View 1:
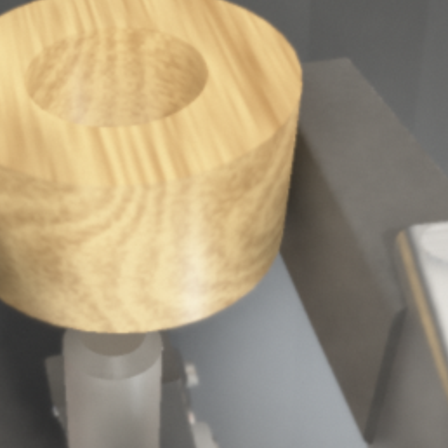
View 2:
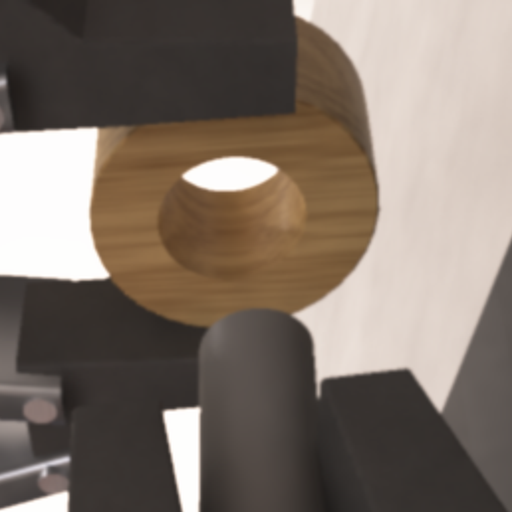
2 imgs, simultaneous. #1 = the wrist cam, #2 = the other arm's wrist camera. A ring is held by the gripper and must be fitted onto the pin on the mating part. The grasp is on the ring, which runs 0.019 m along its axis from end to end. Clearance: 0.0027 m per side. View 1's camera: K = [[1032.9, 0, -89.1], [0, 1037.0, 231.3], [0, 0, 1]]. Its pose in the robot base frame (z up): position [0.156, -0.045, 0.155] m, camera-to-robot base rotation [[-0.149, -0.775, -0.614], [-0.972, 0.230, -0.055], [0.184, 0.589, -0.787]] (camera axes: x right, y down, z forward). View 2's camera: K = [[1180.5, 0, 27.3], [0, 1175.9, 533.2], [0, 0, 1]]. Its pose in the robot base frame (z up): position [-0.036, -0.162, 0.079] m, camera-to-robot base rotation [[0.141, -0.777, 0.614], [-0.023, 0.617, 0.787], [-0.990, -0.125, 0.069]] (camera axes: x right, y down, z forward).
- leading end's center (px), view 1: [116, 218]
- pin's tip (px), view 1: [111, 331]
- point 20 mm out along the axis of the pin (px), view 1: [110, 208]
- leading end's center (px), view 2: [231, 221]
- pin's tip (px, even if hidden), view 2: [256, 338]
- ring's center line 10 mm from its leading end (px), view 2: [230, 172]
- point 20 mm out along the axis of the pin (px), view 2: [252, 224]
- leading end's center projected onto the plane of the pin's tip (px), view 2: [232, 338]
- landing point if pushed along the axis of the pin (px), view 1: [117, 346]

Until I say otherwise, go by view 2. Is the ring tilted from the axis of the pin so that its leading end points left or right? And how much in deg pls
0°
